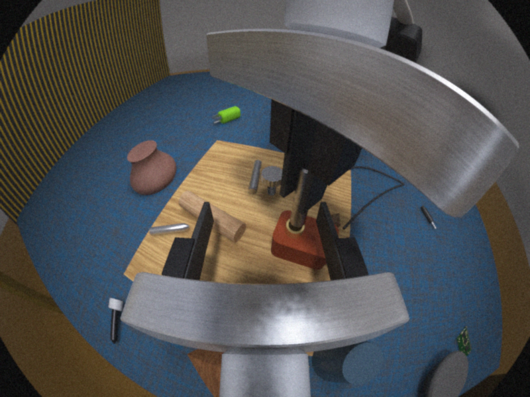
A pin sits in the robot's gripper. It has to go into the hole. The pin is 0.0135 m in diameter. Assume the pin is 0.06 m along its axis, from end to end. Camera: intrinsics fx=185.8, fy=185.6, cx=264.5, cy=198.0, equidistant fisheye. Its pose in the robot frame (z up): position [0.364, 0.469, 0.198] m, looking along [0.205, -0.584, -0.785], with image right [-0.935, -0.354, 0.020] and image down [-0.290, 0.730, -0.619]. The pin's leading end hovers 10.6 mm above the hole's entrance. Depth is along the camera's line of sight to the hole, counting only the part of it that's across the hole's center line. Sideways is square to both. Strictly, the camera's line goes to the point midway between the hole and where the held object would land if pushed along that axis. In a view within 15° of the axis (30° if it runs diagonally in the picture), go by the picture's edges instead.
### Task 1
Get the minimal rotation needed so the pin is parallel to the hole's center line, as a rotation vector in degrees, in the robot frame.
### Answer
[-6, -3, 0]
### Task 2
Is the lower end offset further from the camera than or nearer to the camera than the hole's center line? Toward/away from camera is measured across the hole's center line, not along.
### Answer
nearer
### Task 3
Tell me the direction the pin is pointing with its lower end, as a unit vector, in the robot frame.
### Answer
[-0.05, 0.10, -0.99]
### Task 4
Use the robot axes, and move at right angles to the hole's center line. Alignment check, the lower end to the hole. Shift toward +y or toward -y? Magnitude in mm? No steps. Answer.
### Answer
-y, 2.9 mm
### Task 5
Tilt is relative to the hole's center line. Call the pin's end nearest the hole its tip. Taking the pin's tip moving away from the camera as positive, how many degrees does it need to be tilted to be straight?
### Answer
6°
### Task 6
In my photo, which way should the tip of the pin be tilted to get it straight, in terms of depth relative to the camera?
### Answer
Away from the camera
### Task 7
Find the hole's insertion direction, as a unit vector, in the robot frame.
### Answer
[0.00, 0.00, -1.00]
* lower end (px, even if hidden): x=297, y=222
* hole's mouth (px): x=295, y=225
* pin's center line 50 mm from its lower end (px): x=306, y=177
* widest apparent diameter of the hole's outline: 14 px
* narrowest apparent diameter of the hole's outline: 12 px
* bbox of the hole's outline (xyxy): [288, 218, 302, 231]
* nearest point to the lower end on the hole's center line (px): x=297, y=219
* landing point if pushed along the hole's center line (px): x=295, y=227
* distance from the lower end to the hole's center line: 3.0 mm
